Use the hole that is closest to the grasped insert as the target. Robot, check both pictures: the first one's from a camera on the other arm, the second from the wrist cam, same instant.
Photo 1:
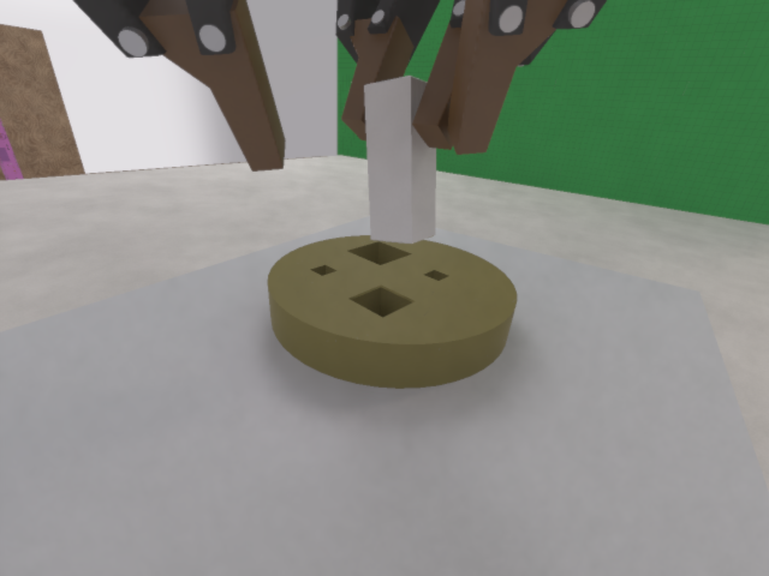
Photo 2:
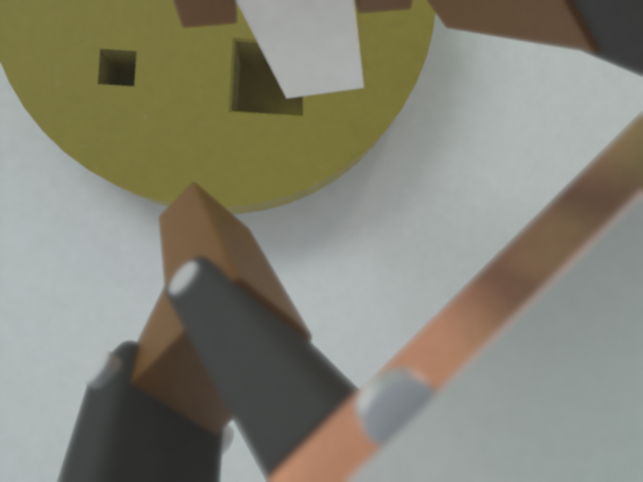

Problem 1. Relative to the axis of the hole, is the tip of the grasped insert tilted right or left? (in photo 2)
right
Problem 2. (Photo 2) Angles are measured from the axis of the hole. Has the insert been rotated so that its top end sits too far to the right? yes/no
no
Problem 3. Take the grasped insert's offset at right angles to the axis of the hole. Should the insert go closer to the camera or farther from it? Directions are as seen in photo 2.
Farther
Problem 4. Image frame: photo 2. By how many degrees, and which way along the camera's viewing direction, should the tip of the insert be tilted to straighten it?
3° away from the camera
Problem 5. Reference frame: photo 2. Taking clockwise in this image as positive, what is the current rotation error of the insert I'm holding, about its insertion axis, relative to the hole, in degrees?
-9°
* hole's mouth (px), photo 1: (381, 299)
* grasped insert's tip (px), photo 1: (403, 238)
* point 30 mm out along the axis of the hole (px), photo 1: (386, 234)
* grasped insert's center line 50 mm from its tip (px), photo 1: (401, 85)
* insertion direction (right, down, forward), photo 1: [-0.06, 0.89, 0.45]
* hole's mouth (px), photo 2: (268, 77)
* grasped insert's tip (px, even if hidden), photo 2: (321, 56)
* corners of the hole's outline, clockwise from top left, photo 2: (235, 40), (306, 45), (302, 115), (231, 110)
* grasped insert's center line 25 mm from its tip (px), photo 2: (305, 3)
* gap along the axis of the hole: 33 mm
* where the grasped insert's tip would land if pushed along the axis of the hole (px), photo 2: (314, 97)
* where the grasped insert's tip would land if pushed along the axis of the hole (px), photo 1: (396, 314)
